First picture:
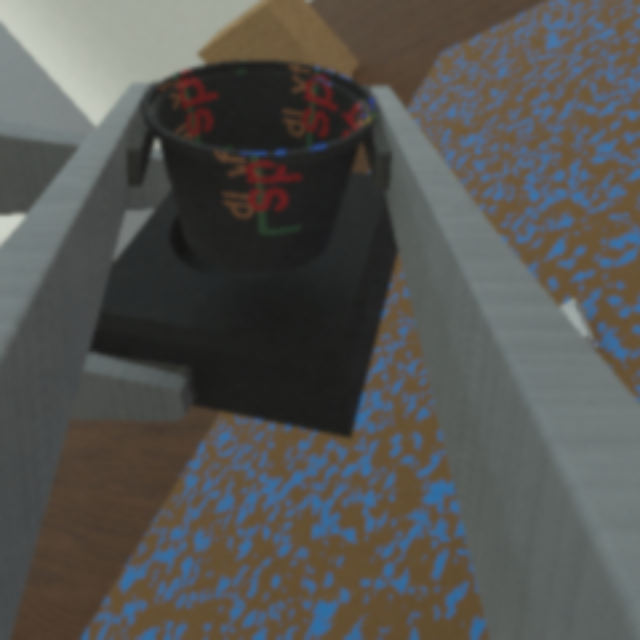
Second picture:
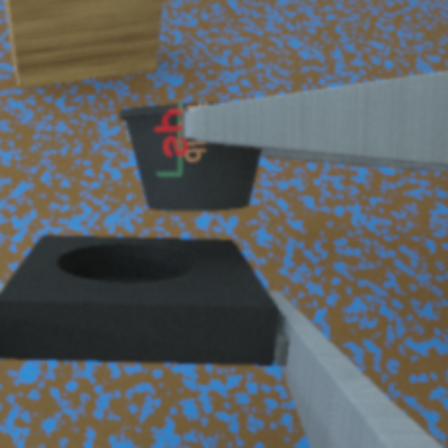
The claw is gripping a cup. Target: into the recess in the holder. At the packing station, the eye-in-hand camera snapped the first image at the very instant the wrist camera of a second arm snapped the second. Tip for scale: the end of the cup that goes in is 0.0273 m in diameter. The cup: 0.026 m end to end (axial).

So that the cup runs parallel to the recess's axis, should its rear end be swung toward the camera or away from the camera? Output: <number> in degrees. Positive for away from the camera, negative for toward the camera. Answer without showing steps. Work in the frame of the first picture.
-1

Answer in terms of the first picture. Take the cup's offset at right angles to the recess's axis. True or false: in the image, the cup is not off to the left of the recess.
True

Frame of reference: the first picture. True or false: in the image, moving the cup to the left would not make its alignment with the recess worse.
True

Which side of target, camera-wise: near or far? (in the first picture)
Near.

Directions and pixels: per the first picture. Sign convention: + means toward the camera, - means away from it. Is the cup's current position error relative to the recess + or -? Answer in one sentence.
The error is +.
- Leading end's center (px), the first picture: (257, 228)
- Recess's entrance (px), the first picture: (251, 225)
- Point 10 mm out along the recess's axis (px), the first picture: (247, 185)
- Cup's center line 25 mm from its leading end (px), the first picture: (260, 104)
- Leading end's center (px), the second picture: (198, 205)
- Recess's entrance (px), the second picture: (125, 261)
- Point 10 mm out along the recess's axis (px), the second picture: (126, 223)
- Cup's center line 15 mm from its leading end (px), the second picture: (197, 150)
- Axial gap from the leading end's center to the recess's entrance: 13 mm
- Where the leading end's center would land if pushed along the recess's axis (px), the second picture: (195, 253)
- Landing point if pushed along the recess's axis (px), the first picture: (263, 288)

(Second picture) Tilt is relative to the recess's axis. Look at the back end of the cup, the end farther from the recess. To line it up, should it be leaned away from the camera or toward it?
Toward it

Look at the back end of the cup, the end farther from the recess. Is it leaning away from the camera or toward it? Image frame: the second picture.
Away
